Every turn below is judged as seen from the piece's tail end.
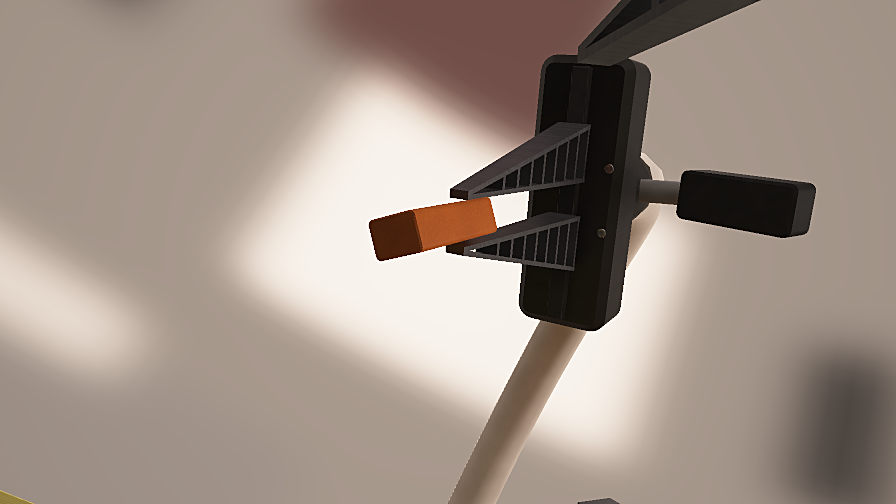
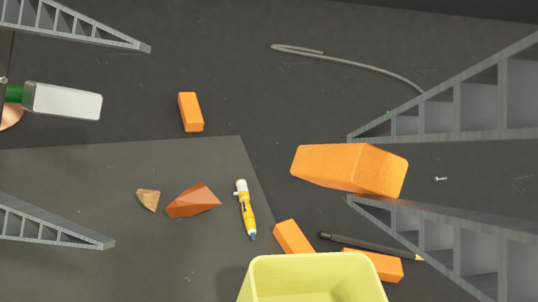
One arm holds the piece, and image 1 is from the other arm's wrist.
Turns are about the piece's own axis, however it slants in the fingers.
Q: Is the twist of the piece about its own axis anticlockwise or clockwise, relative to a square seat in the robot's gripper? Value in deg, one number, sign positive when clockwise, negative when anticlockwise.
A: 20

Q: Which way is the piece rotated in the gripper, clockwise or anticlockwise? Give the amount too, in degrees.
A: 20° clockwise

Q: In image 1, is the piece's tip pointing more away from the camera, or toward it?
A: toward
